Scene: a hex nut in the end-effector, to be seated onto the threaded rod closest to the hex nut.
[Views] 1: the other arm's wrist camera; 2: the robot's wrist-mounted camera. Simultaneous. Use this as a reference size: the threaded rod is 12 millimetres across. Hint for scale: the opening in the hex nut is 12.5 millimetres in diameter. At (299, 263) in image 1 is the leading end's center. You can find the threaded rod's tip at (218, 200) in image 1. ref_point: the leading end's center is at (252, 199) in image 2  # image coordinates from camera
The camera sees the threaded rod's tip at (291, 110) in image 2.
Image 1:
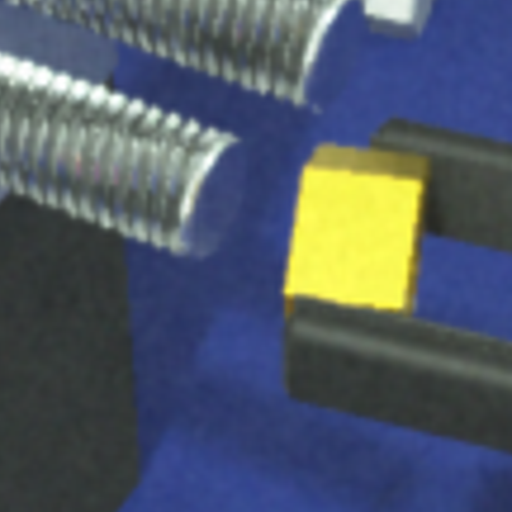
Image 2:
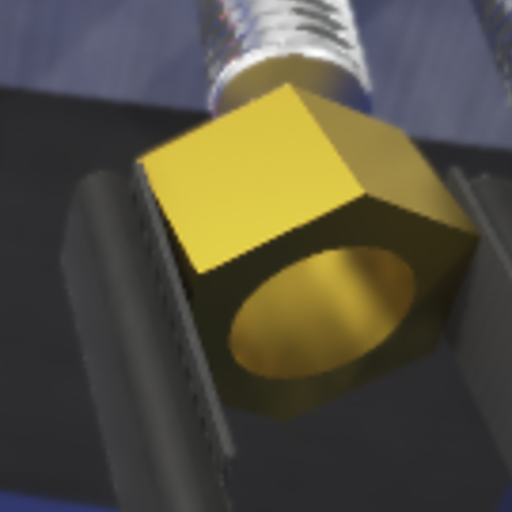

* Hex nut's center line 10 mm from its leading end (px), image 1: (410, 277)
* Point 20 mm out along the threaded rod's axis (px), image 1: (411, 272)
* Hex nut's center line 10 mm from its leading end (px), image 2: (321, 312)
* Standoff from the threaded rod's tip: 10.8 mm
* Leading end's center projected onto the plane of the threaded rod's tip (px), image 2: (236, 98)
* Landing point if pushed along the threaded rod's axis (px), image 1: (195, 224)

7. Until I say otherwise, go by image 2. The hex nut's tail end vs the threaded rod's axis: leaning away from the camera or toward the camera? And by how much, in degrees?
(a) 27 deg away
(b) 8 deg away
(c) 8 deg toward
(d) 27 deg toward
b

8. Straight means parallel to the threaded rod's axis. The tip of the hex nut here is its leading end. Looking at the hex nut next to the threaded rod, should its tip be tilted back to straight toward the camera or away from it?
Its tip should be tilted back away from the camera.

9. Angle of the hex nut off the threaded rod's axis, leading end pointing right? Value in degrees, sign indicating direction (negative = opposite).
-18

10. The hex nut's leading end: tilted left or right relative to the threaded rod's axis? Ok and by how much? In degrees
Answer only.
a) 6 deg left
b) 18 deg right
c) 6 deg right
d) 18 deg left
d

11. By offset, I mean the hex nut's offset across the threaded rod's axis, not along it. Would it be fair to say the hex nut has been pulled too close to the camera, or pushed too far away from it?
pulled

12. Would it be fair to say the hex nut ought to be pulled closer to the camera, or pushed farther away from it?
pushed
